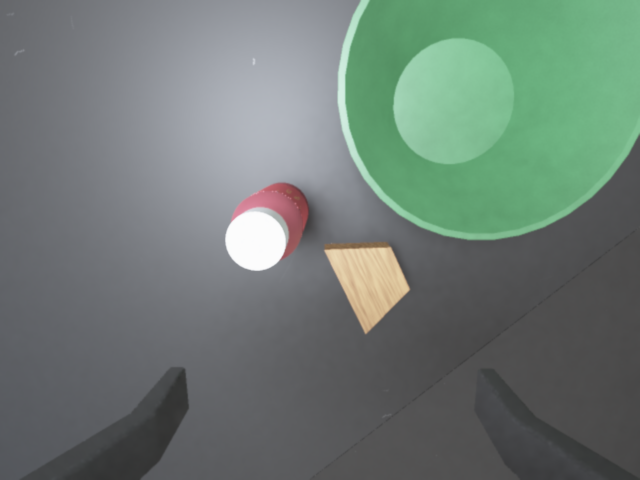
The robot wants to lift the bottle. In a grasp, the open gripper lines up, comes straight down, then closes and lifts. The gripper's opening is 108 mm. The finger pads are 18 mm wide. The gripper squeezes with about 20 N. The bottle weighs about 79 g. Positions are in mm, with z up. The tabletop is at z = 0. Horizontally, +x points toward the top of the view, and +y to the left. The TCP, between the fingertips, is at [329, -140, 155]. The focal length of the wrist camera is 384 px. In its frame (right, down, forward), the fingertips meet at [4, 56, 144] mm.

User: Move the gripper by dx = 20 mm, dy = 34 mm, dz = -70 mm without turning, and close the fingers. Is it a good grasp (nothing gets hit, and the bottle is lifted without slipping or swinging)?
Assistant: No.

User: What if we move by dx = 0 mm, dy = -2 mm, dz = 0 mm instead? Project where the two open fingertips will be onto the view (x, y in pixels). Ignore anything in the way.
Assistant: [192, 389] and [481, 390]

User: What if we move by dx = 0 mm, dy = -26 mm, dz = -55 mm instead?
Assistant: [274, 325] and [486, 326]

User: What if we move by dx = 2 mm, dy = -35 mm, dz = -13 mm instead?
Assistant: [284, 367] and [552, 368]

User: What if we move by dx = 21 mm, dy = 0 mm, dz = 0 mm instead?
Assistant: [182, 338] and [481, 339]

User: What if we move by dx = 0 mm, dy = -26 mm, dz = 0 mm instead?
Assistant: [255, 389] and [546, 391]

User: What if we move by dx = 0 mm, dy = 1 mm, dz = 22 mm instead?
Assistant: [158, 431] and [499, 434]
